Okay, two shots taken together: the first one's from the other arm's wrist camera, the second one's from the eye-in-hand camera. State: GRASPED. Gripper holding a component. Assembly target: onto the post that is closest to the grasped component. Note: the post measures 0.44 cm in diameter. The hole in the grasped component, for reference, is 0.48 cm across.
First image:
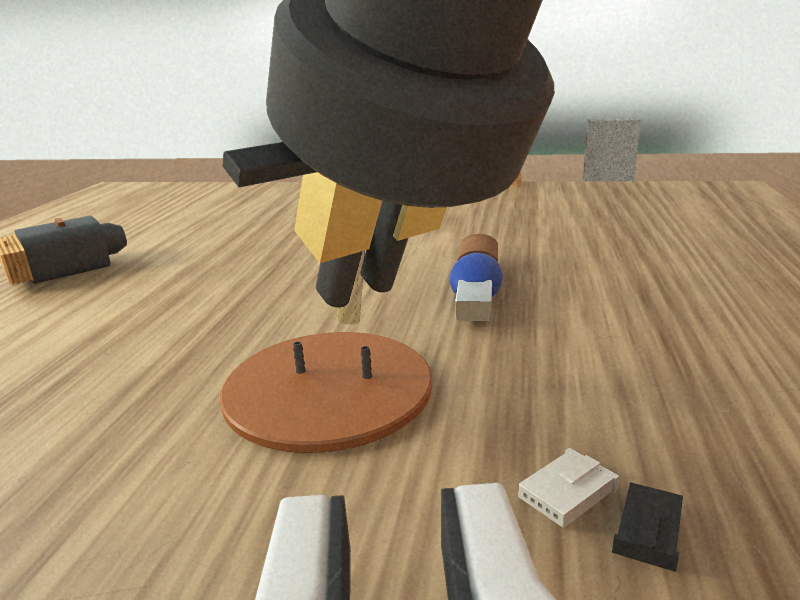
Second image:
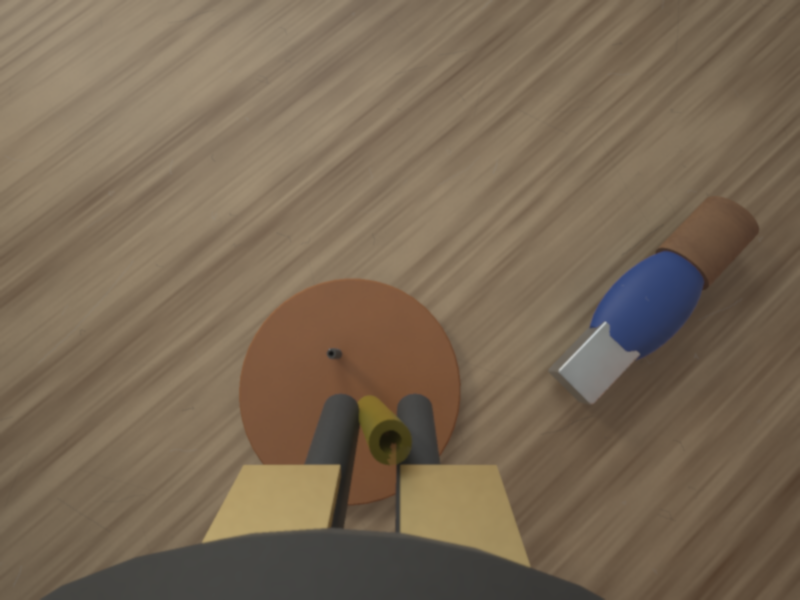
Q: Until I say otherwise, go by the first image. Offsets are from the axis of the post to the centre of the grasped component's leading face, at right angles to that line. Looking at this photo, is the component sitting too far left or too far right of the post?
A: It's sitting too far left.
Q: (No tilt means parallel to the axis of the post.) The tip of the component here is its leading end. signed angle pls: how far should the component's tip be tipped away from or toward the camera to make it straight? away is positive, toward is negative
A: +5°
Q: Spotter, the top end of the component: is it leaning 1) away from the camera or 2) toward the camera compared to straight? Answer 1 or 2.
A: 1
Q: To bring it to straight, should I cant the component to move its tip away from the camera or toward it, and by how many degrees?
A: Tip away from the camera, 5°
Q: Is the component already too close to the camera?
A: No
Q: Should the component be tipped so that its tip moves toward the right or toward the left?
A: Its tip should move toward the right.
